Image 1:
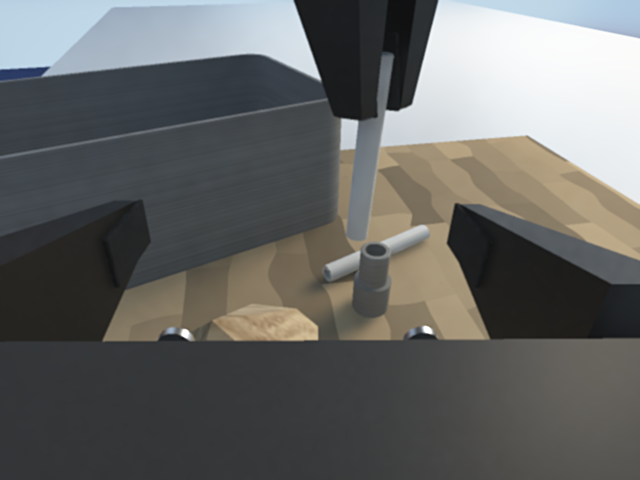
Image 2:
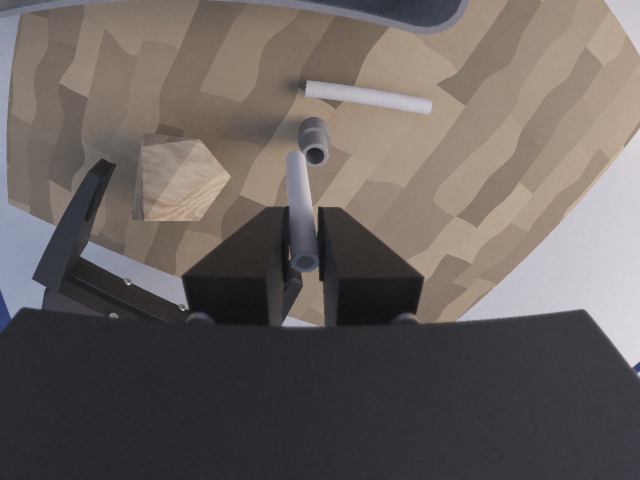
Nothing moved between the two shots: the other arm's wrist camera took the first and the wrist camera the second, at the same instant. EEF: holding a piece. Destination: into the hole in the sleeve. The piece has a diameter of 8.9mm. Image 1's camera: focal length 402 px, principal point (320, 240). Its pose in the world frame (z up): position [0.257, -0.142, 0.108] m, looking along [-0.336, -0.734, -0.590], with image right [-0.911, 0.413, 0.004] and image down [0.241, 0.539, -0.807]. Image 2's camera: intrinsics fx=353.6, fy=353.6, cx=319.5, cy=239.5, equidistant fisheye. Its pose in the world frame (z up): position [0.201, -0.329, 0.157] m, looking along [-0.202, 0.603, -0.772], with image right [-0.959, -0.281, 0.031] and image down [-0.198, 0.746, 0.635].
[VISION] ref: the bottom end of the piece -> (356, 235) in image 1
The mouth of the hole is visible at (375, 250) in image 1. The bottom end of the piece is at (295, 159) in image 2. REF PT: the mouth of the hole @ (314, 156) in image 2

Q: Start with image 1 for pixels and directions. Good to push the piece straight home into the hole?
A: Not yet. Swing the piece's rear end 3° left and 3° to the near side, pivoting on its leading end. Shift the piece 8.5 mm right and 4.5 mm to the far side. Then slide it straight in.
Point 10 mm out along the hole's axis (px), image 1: (377, 231)
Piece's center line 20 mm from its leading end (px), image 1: (362, 191)
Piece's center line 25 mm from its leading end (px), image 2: (298, 187)
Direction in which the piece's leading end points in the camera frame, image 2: [-0.10, -0.63, 0.77]
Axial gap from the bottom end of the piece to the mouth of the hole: 10.2 mm
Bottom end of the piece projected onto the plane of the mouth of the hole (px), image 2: (296, 149)
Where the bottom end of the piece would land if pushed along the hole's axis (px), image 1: (355, 254)
